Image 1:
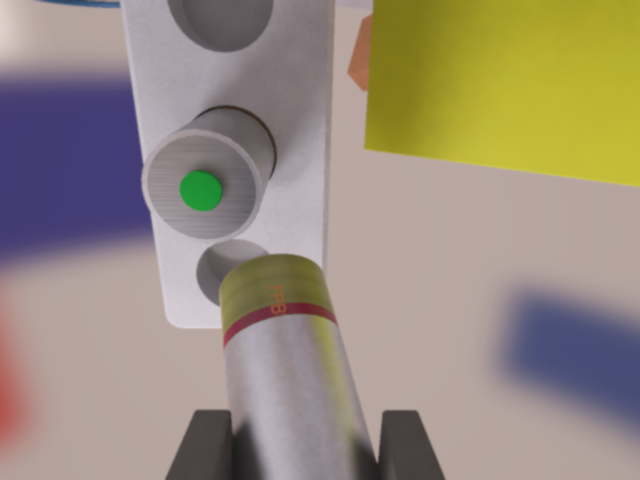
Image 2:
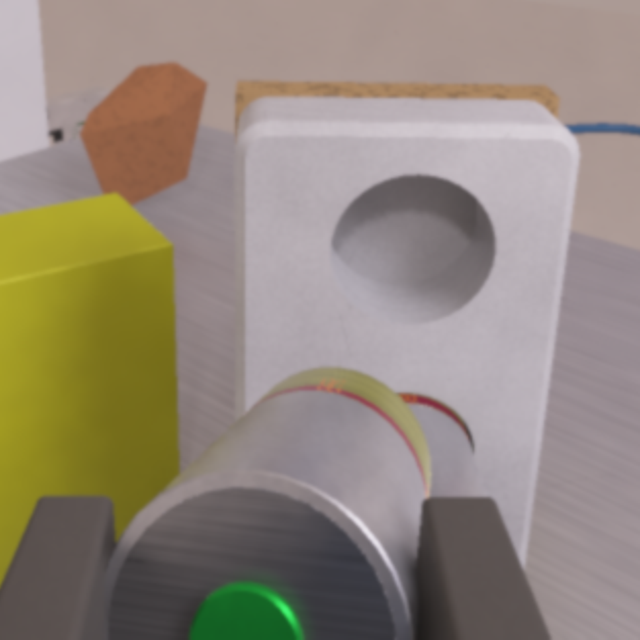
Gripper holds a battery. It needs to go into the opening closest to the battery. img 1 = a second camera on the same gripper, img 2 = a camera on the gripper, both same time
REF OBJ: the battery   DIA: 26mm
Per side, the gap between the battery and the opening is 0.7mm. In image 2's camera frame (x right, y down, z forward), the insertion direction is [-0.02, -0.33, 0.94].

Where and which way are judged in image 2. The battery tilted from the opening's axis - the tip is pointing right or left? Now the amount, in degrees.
Right, 6 deg

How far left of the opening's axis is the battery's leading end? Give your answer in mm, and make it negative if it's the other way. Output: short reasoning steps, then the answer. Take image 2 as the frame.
Tip at (333, 464), opening at (413, 252)
Gap along the axis ≈ 33.4 mm
Pushed straight in, it lands at (321, 333)
Its miss has a component of 105.9 px left
Scale that way ≈ 5.97 px/mm
Offset = 105.9 / 5.97 = 17.7 mm
=> 17.7

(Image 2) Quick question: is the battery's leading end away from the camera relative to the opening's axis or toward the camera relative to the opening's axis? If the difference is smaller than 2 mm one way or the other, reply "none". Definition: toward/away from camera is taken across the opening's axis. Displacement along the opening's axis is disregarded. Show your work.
Image 2: tip at (333, 464), opening at (413, 252)
Image 1: tip at (273, 287), opening at (237, 276)
Let g be the gap along the axis, d the offset away from image 2's camera, and s the offset to the right in image 2
s ≈ -17.7 mm
In image 2 it looks 23.7 mm out along the axis: 0.46 g + 0.88 d + 0.12 s = 23.7
In image 1 it looks 0.1 mm out along the axis: 0.5 g - 0.74 d + 0.45 s = 0.1
Solving: g = 33.6 mm, d = 11.8 mm
=> Away

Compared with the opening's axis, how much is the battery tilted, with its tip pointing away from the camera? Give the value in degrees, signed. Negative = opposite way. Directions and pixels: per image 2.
25
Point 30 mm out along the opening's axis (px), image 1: (220, 331)
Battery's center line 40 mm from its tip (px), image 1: (303, 459)
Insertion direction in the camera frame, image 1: [-0.02, -0.41, 0.91]
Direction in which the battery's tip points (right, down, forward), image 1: [-0.21, -0.72, 0.66]
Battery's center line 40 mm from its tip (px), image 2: (273, 587)
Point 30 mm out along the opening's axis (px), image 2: (446, 351)
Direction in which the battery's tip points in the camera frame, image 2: [0.18, 0.07, 0.98]
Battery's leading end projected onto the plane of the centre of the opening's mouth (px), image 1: (281, 234)

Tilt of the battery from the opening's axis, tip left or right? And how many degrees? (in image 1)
Left, 17 deg

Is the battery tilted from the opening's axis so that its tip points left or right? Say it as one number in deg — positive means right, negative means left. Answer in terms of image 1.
-17
